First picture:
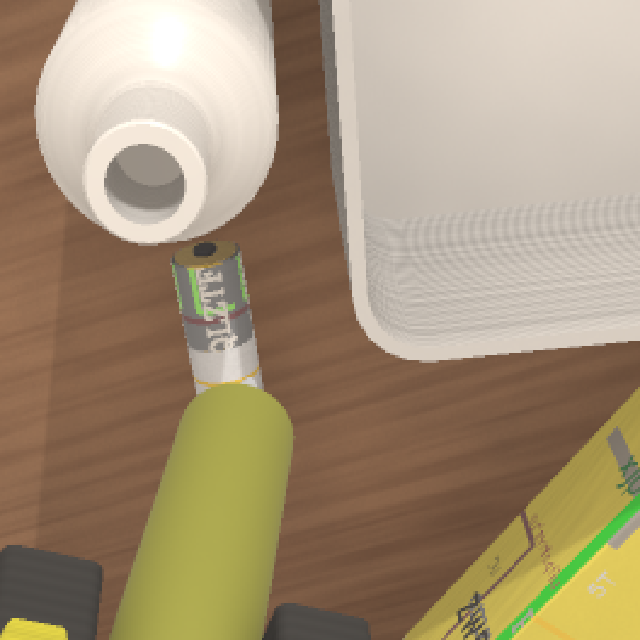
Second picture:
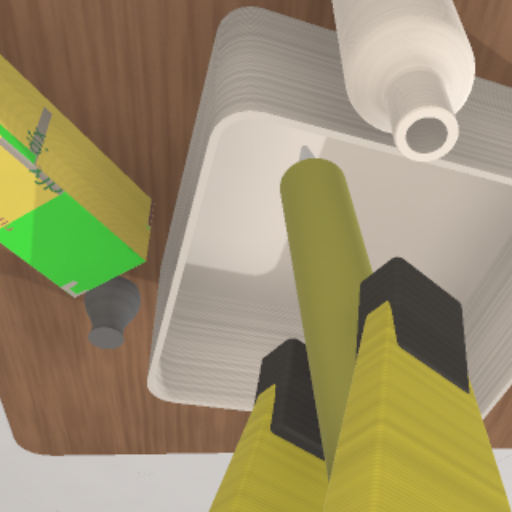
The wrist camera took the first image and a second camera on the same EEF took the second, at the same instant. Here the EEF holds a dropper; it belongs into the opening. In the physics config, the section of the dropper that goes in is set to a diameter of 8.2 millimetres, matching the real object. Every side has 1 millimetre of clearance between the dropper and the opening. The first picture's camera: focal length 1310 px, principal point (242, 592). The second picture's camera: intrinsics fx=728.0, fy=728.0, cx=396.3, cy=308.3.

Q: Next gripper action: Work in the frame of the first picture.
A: Swing the dropper's tail end 6 degrees right, pivoting on its tip. Move the dropper 15.7 mm left and 24.8 mm closer to the camera. Then push it straight in.
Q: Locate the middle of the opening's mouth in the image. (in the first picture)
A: (145, 185)
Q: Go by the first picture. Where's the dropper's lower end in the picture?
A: (249, 382)
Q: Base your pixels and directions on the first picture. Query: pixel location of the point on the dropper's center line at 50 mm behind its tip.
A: (201, 581)
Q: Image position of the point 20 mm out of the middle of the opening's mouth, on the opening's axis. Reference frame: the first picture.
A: (133, 241)
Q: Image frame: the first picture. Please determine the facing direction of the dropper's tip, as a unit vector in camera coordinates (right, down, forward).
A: [0.11, -0.55, 0.83]
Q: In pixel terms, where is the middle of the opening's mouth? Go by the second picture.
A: (426, 135)
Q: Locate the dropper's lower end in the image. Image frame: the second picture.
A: (304, 148)
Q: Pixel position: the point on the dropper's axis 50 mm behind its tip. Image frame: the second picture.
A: (336, 288)
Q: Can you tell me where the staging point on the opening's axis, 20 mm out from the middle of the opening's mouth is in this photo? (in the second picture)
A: (440, 187)
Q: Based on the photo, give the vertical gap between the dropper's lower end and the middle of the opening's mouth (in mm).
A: 2.5 mm
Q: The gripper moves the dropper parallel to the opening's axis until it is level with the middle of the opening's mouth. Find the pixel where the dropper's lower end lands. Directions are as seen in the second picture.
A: (304, 141)
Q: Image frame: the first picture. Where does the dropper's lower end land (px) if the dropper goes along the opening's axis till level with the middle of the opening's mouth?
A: (249, 374)
